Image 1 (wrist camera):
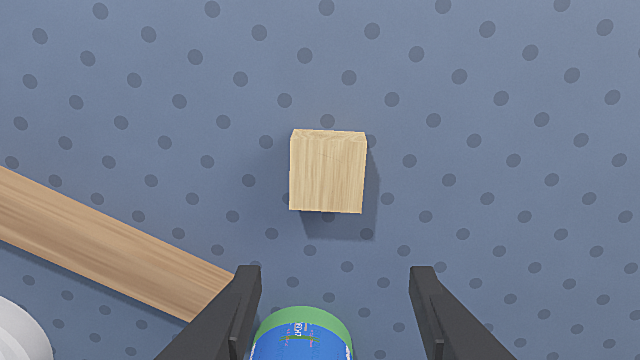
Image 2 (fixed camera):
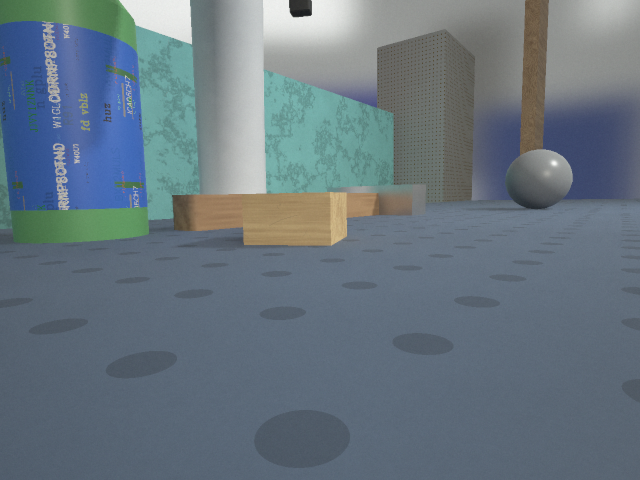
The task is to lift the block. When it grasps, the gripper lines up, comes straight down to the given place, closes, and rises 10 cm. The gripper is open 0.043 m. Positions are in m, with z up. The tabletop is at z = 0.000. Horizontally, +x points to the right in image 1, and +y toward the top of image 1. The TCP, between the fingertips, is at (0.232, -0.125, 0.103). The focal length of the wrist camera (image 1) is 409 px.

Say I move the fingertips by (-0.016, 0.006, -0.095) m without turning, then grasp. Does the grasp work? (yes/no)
no
